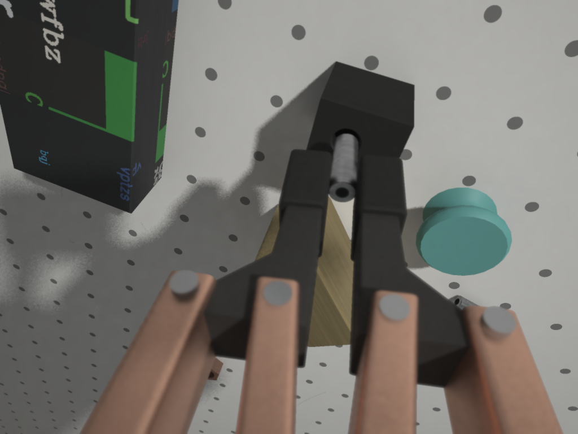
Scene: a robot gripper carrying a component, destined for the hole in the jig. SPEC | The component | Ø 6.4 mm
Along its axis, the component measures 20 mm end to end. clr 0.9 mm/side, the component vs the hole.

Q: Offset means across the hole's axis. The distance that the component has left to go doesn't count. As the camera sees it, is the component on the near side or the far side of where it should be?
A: the near side
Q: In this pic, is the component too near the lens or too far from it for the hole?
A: Too near
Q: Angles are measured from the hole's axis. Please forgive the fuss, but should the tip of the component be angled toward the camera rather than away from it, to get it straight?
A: No
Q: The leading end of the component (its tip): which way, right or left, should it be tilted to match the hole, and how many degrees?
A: Right, 6°
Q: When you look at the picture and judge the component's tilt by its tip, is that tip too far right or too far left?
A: The tip is too far left.
